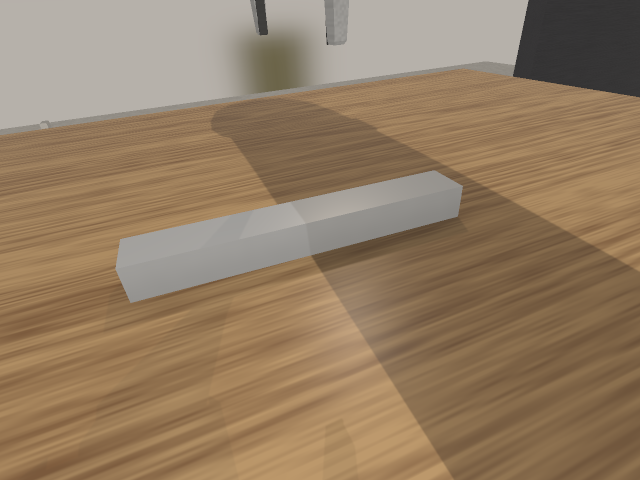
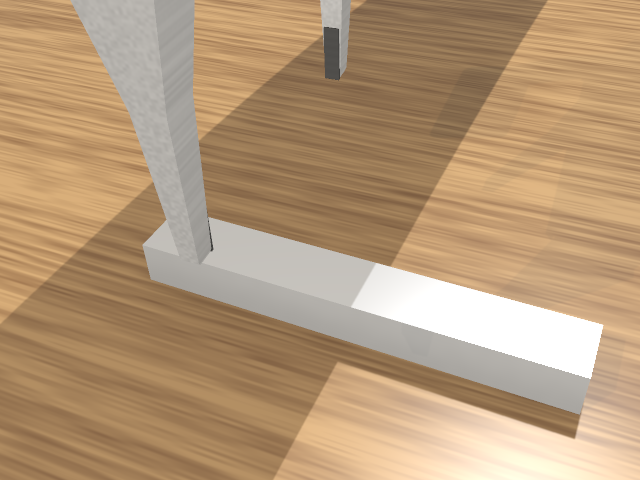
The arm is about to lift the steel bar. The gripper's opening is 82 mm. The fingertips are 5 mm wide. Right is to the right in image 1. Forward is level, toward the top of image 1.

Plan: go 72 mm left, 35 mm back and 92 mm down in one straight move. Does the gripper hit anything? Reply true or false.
true
